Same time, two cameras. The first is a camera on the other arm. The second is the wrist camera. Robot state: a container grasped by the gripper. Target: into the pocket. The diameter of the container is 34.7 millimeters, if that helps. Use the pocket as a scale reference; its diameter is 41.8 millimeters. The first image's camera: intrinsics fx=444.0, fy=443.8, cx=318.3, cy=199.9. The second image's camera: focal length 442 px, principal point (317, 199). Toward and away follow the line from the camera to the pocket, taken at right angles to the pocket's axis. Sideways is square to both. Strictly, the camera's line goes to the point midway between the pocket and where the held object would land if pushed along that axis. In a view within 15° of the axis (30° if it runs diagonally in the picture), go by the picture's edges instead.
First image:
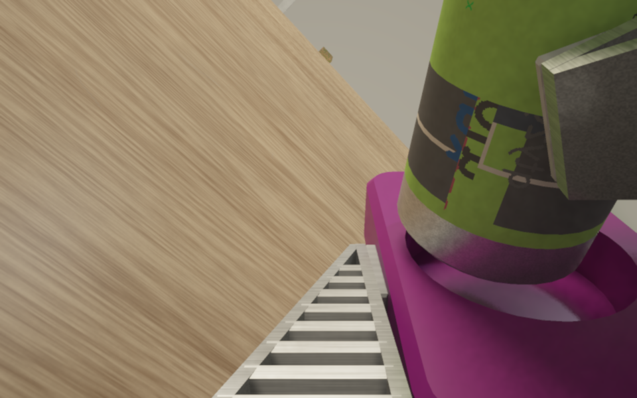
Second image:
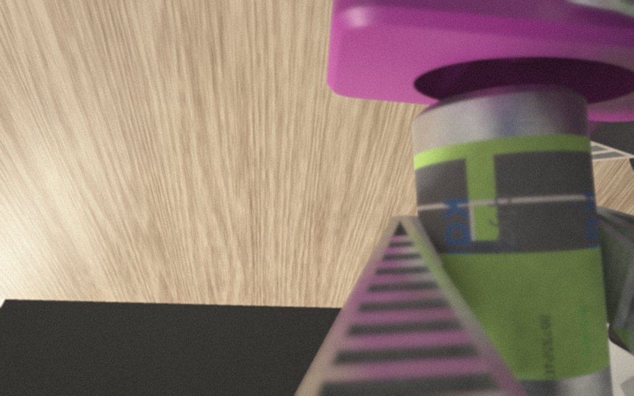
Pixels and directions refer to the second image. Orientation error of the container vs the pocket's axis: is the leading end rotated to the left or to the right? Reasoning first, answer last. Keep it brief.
Leading end at (492, 107)
50 mm back along its center line: (510, 341)
If it were straight, that would be at (469, 334)
The difference has a component of 42.0 px to the right
At about 5.07 px/mm, that's 42.0 / 5.07 = 8.3 mm
Its rear end leans asin(8.3 / 50) = 10° that way, so its leading end points to the left
Answer: Left

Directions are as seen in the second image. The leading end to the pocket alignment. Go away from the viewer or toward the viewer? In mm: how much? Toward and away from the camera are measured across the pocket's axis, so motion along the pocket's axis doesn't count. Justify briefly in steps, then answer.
The second image: leading end at (492, 107), pocket at (516, 88)
The first image: leading end at (483, 227), pocket at (513, 246)
Let g be the gap along the axis, d the offset away from the second image's camera, and s the offset to the right in the second image
s ≈ -4.4 mm
In the second image it looks 3.9 mm out along the axis: 0.97 g + 0.24 d + 0.01 s = 3.9
In the first image it looks -6.1 mm across the axis (right is positive): -0.66 d + 0.76 s = -6.1
Solving: g = 3.0 mm, d = 4.2 mm
Answer: 4.2 mm toward

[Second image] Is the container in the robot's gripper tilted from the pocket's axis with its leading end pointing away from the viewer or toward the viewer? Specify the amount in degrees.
1° away

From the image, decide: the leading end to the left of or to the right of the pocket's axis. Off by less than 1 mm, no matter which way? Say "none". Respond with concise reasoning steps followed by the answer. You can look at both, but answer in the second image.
Leading end at (492, 107), pocket at (516, 88)
Gap along the axis ≈ 3.0 mm
Pushed straight in, it lands at (494, 93)
Its miss has a component of 22.4 px to the left
Scale that way ≈ 5.14 px/mm
Offset = 22.4 / 5.14 = 4.4 mm
Answer: Left
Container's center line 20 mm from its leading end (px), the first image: (518, 135)
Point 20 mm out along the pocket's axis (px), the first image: (536, 149)
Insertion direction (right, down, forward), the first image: [0.00, 0.89, 0.45]
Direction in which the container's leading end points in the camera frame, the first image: [-0.08, 0.81, 0.58]
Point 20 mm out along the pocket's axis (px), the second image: (506, 186)
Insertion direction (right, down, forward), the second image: [0.09, -1.00, -0.02]
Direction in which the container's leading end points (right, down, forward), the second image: [-0.05, -1.00, 0.06]
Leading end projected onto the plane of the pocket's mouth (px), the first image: (480, 240)

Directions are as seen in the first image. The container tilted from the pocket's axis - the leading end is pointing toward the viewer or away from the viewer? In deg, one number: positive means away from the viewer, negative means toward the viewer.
+6

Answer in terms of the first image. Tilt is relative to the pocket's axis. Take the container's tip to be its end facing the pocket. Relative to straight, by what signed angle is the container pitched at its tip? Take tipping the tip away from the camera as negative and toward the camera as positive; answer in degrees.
-6°
